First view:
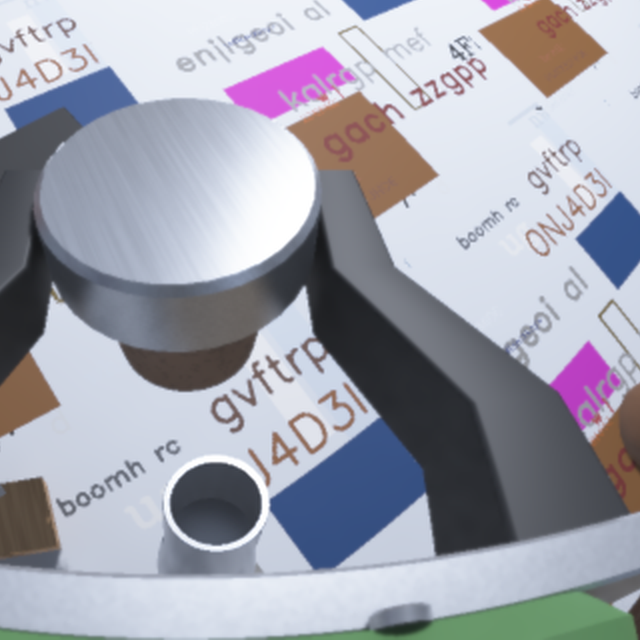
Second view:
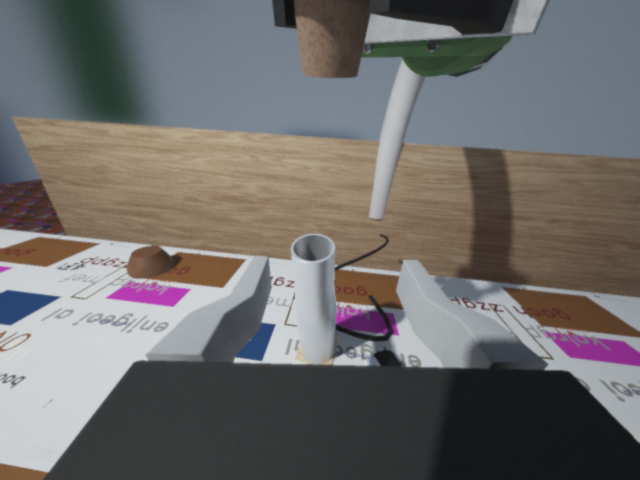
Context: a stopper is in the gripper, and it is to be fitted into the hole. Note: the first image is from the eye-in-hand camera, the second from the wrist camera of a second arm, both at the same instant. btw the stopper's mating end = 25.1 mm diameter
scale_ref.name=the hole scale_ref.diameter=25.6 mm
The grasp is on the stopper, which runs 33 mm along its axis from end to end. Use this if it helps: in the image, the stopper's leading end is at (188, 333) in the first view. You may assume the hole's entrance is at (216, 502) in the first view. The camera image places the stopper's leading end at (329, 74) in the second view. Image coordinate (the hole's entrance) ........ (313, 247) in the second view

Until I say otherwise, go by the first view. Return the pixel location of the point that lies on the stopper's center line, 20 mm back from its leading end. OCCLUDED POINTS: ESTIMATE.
(181, 248)
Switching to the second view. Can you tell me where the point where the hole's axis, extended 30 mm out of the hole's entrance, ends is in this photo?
(311, 207)
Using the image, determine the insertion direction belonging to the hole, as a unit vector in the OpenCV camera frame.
[0.01, 0.78, 0.63]
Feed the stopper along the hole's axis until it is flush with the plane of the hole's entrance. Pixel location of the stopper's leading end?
(327, 249)
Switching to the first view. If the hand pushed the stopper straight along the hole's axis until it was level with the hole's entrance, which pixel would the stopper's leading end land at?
(182, 516)
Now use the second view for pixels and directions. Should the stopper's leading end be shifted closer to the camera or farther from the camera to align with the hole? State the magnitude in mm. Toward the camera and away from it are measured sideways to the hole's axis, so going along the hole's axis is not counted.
2.9 mm farther
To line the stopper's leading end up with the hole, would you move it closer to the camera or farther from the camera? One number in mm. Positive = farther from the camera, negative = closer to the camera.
2.9
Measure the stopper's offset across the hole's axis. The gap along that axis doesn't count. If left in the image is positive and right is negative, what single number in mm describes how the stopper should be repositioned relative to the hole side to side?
+9.5 mm
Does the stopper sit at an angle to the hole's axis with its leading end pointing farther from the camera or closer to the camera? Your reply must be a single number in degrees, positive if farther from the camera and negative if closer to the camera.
3
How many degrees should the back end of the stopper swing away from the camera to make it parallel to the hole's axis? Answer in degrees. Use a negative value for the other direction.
3
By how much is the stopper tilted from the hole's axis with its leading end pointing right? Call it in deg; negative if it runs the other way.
-2
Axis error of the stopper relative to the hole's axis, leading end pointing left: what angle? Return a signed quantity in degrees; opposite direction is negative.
2
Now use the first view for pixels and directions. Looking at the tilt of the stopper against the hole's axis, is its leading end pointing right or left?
Right
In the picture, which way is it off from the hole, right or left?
left
